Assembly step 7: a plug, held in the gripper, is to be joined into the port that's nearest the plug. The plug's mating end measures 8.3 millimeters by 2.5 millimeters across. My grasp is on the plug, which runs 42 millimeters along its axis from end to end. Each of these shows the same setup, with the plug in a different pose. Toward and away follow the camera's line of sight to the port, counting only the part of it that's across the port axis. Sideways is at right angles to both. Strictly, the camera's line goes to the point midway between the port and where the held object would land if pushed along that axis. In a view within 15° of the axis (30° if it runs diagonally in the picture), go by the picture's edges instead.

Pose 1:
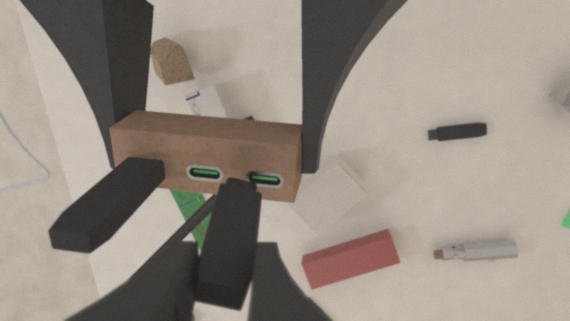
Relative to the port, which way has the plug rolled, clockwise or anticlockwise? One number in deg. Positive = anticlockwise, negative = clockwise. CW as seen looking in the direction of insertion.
-14

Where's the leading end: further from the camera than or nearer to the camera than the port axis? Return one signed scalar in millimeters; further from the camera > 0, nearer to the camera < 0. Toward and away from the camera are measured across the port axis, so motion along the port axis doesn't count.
3
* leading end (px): [241, 183]
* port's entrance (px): [264, 179]
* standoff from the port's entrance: 2 mm

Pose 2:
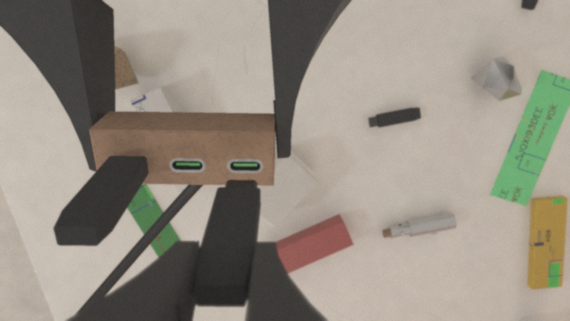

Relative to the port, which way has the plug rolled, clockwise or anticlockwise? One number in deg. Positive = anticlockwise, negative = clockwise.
0

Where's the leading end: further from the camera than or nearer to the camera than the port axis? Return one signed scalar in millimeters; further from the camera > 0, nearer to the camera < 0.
0
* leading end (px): [241, 183]
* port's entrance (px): [245, 166]
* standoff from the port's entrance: 11 mm

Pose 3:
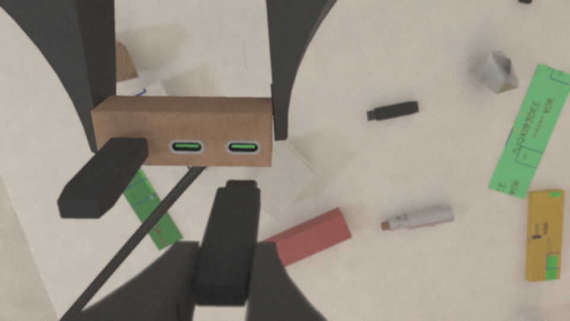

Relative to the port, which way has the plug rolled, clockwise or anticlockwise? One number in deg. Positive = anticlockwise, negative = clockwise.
0

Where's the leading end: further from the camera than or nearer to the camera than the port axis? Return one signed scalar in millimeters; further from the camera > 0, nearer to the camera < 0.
3
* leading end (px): [241, 183]
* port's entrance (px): [243, 147]
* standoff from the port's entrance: 16 mm

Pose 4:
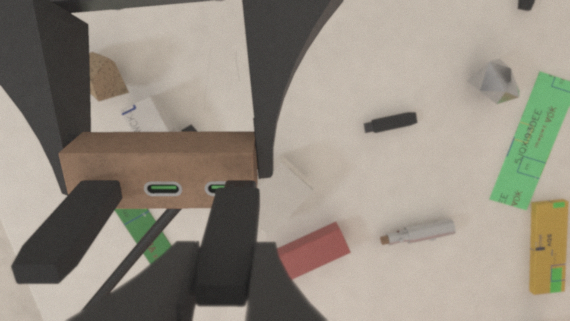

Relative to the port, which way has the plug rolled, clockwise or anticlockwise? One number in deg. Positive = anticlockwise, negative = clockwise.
-1

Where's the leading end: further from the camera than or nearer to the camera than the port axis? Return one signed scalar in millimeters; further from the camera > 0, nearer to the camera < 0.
-4
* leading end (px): [240, 183]
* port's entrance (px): [223, 188]
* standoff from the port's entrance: 3 mm

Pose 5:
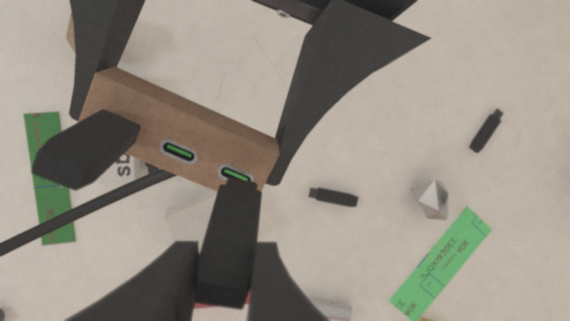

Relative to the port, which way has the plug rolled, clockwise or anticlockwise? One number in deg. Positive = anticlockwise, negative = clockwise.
15

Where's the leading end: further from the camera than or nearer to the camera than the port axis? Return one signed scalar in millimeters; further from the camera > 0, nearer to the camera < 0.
0
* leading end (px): [241, 183]
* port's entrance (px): [235, 176]
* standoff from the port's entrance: 4 mm

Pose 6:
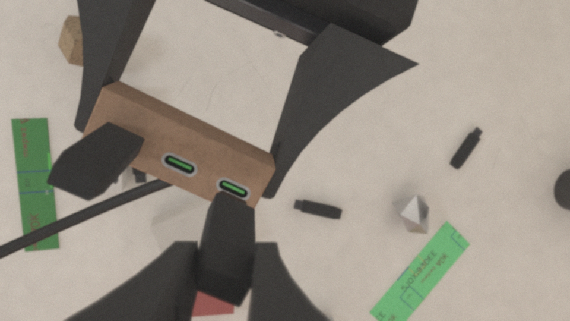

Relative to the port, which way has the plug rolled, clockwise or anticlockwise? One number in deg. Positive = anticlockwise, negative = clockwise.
0

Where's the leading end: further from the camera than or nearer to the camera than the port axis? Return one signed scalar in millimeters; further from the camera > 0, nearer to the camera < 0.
0
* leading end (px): [232, 199]
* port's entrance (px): [233, 189]
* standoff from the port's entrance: 8 mm

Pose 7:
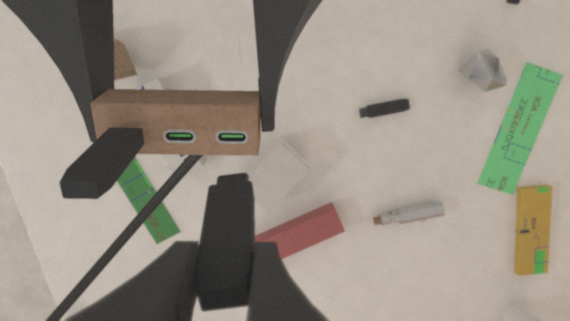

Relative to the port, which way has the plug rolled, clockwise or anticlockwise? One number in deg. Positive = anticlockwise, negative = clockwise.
7
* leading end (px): [233, 177]
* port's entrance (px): [231, 137]
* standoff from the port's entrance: 26 mm

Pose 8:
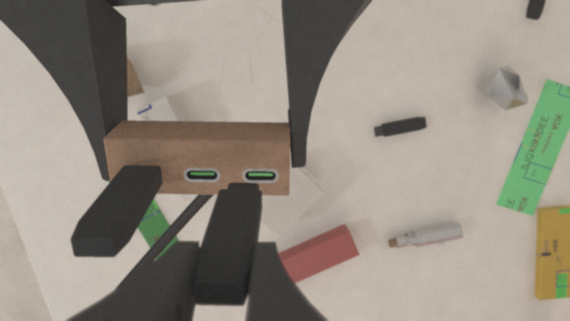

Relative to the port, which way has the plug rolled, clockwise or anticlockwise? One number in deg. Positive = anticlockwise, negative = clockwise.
0

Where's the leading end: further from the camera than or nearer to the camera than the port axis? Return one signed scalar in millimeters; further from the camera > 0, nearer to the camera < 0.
0
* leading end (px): [243, 186]
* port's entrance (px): [260, 175]
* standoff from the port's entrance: 8 mm
